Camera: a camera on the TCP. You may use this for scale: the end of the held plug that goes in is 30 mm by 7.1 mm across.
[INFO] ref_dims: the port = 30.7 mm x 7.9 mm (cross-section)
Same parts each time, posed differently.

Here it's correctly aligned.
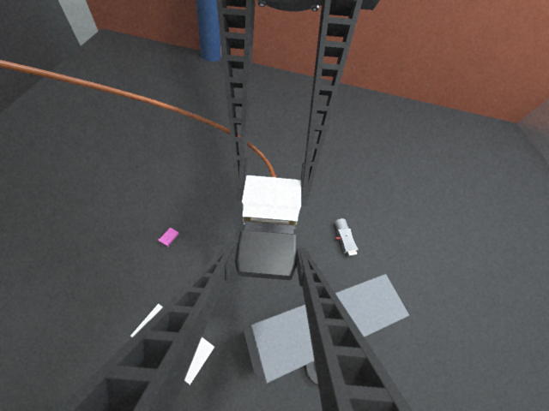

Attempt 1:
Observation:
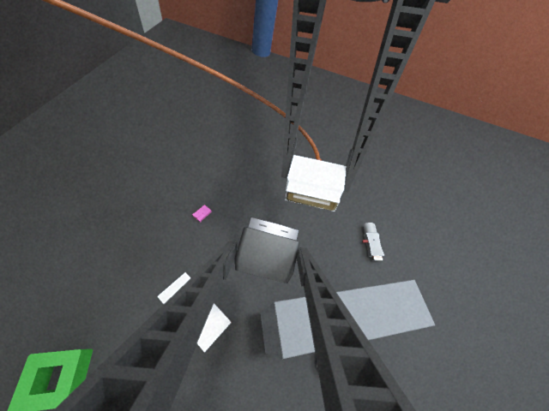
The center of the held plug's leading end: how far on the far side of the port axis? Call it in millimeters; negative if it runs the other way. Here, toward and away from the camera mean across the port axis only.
1.0
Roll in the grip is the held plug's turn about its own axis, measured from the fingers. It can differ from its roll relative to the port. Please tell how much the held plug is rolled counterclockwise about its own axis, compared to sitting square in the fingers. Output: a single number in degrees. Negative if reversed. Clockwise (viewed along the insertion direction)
-8
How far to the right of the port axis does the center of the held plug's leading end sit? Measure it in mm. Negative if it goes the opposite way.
-19.2
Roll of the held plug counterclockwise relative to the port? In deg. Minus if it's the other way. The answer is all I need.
-10
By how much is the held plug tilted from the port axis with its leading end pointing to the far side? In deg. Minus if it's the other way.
-14
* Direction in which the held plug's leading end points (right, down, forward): [0.23, -0.92, 0.31]

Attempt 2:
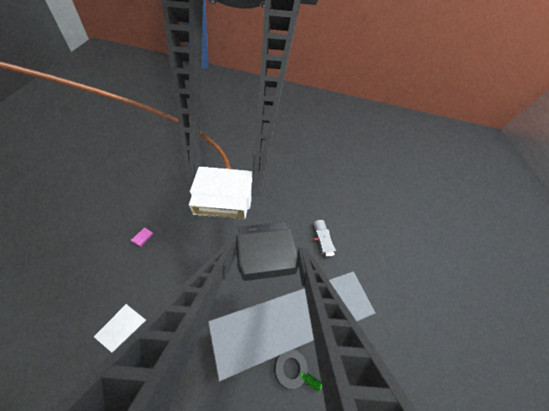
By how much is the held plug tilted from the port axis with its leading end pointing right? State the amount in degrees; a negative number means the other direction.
-12
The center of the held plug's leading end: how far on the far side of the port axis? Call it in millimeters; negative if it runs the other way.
0.2
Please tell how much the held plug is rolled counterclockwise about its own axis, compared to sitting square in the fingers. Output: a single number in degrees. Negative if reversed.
1
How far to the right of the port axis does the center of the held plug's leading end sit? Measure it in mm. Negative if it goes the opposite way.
29.3
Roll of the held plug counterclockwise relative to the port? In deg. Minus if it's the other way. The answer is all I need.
0
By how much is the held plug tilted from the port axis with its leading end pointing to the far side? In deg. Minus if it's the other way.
7
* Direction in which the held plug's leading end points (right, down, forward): [-0.16, -0.77, 0.62]
